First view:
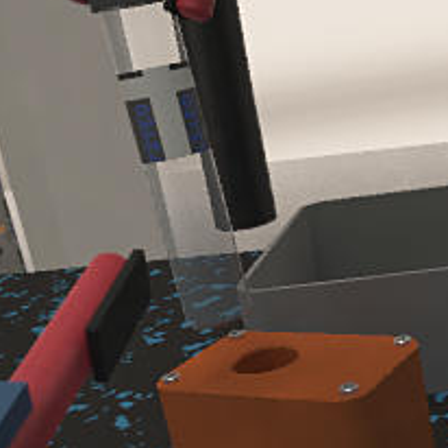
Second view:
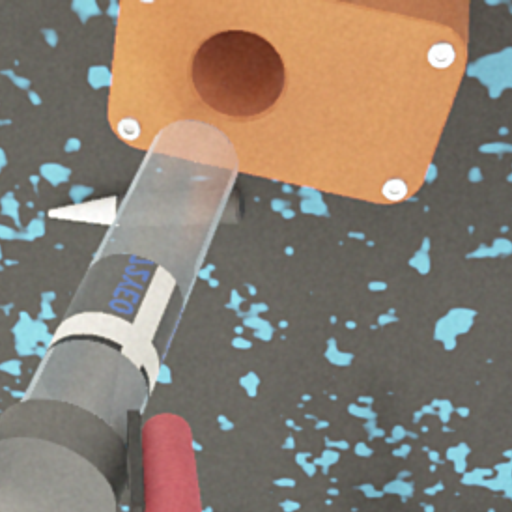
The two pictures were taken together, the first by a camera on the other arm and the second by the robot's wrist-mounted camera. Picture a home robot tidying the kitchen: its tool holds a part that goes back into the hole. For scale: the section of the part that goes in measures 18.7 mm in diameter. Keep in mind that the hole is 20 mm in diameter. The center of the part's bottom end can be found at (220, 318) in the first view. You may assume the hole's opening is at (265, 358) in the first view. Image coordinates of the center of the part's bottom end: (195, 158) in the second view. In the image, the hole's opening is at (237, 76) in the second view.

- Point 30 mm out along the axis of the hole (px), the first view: (244, 263)
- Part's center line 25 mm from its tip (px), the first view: (198, 234)
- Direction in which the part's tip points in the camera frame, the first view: [0.19, 0.94, 0.27]
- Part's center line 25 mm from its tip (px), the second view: (164, 226)
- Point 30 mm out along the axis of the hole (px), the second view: (213, 155)
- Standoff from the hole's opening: 17.0 mm
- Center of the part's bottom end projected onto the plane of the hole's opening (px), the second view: (209, 114)
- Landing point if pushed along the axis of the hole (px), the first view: (233, 372)
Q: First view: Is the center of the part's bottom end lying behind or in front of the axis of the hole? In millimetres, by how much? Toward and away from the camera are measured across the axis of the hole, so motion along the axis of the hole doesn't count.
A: In front, 5.2 mm
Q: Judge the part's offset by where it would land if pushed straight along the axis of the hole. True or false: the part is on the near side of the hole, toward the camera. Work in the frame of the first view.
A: True
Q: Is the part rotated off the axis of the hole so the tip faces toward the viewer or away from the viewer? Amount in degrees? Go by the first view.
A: Toward, 2.9 degrees
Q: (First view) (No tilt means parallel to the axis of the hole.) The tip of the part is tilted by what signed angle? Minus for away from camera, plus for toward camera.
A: +2.9°
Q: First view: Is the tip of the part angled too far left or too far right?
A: Too far right
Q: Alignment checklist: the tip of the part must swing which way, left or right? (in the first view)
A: left
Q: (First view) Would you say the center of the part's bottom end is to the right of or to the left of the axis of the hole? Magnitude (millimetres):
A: Left, 9.9 mm
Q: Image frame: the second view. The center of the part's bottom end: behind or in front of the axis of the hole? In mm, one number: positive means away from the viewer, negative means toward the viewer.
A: 10.7
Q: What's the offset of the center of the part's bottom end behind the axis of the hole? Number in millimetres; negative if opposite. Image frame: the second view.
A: 10.7
